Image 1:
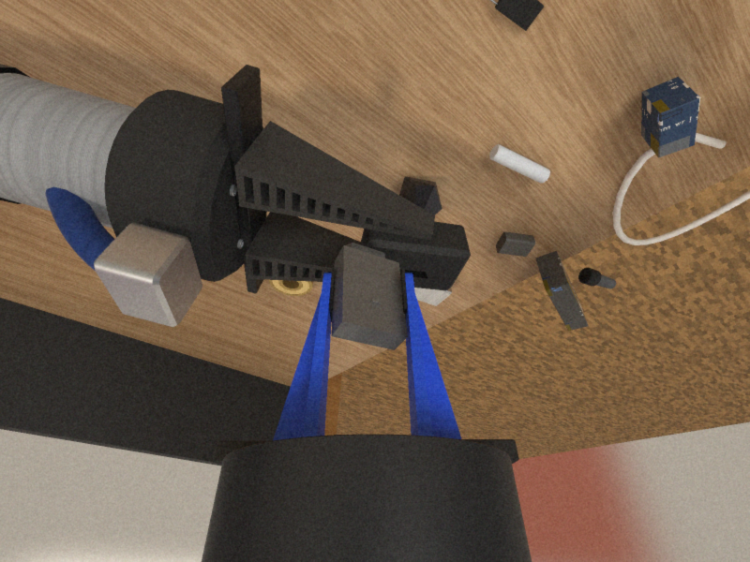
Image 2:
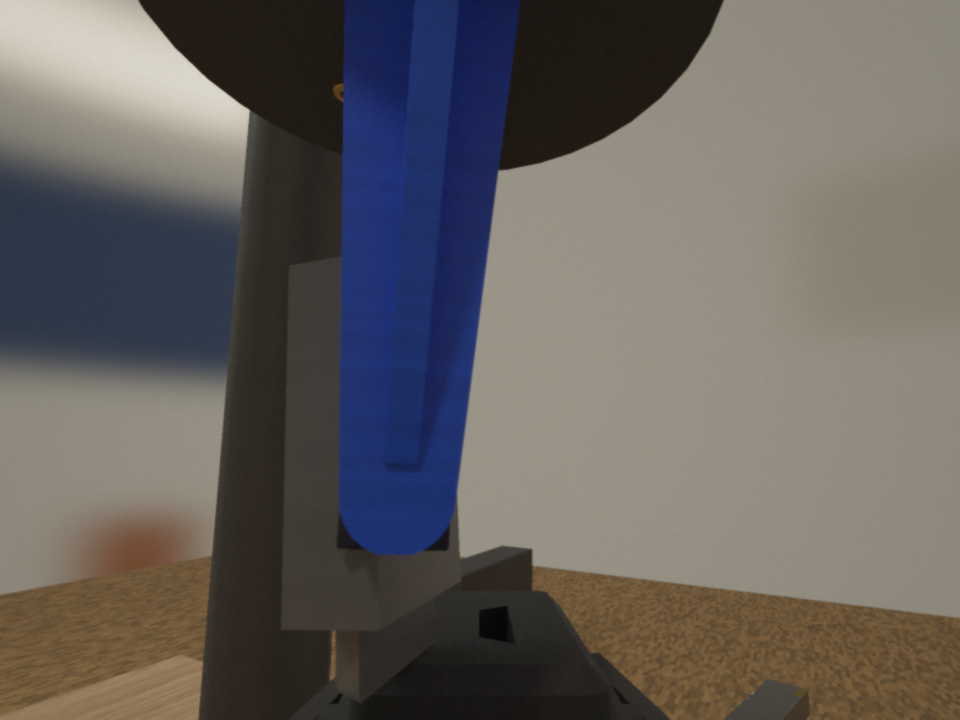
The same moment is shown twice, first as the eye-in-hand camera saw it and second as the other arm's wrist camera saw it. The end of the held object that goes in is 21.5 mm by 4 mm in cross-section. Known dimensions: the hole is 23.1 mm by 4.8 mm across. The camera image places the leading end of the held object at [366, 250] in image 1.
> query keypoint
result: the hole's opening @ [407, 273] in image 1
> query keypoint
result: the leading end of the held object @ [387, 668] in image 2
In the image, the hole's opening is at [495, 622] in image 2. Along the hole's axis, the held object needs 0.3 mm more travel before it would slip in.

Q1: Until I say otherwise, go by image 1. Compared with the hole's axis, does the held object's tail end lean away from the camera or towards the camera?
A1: towards
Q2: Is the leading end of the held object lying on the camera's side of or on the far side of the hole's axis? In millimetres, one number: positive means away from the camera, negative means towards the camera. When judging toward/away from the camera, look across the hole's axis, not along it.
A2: -18.2
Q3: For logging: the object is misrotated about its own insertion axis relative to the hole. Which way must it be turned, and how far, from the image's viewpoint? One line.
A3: counterclockwise 15 degrees
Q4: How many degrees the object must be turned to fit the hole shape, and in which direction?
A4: 15° counterclockwise
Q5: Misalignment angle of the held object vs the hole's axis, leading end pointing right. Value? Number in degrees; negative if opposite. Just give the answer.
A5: -1
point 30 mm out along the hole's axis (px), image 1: [412, 327]
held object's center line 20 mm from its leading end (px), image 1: [367, 284]
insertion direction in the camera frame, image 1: [-0.02, -0.79, 0.61]
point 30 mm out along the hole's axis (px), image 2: [494, 424]
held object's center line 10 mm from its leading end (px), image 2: [385, 574]
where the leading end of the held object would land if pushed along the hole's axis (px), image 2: [387, 670]
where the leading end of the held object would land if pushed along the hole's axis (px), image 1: [366, 249]
